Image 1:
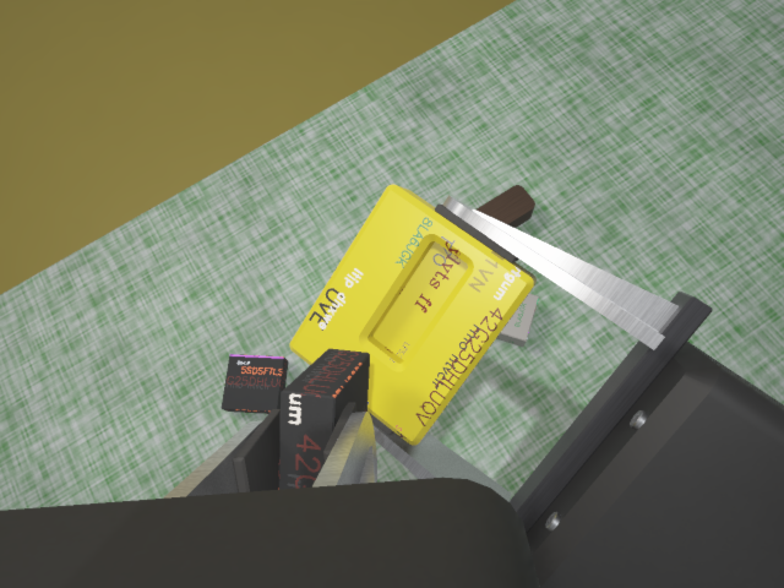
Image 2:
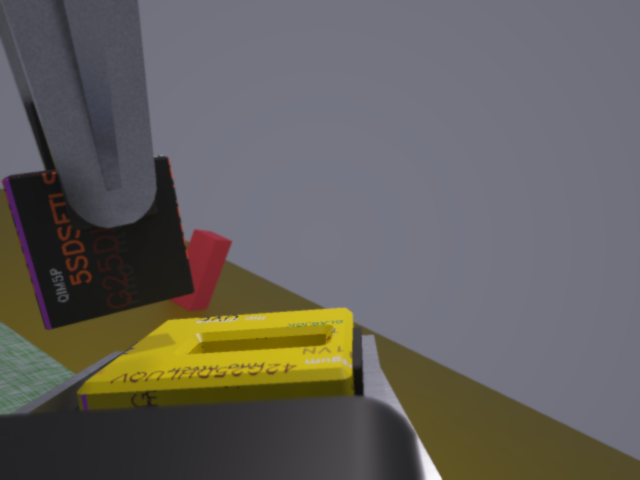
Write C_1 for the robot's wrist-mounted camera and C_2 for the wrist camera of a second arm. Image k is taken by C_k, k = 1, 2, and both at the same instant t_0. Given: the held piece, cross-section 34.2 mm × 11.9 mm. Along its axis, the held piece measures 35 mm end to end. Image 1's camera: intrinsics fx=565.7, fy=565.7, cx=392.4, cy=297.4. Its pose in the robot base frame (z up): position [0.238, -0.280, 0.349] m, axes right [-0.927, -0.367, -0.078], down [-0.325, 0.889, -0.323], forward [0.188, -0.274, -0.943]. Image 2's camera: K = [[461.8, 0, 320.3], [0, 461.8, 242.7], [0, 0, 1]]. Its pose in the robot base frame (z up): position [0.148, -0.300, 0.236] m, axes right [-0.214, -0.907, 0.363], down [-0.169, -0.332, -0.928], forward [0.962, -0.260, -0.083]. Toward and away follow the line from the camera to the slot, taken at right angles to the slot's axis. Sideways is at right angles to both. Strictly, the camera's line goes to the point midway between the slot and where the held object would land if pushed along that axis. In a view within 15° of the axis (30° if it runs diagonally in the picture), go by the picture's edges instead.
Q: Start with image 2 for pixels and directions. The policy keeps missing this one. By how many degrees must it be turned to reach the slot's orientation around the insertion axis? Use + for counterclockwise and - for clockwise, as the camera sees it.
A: -29.5°
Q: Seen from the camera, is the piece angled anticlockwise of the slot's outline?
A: Yes
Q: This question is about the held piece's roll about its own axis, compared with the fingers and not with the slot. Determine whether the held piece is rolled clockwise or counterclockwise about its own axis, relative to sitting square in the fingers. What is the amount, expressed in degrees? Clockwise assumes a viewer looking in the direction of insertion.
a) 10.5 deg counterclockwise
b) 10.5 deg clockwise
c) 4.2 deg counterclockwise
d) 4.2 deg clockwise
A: b
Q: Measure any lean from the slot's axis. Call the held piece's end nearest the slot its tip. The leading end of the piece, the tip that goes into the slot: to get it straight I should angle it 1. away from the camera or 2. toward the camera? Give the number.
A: 2
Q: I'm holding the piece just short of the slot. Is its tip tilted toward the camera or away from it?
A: Away from the camera.
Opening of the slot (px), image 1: (414, 304)
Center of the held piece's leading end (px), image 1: (346, 410)
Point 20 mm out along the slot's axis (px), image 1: (393, 311)
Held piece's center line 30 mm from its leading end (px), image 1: (311, 459)
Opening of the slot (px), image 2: (256, 338)
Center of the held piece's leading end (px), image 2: (123, 303)
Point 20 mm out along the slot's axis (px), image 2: (248, 262)
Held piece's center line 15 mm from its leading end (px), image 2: (109, 247)
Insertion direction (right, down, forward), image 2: [0.09, 0.99, 0.12]
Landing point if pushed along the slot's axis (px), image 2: (130, 350)
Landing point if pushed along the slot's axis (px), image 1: (361, 398)
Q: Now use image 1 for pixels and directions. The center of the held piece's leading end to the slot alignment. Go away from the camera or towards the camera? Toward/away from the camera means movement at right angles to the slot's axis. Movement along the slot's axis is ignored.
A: Towards
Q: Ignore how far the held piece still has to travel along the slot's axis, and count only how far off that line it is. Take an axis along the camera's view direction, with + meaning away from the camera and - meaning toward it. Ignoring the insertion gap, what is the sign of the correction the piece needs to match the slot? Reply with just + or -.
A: -
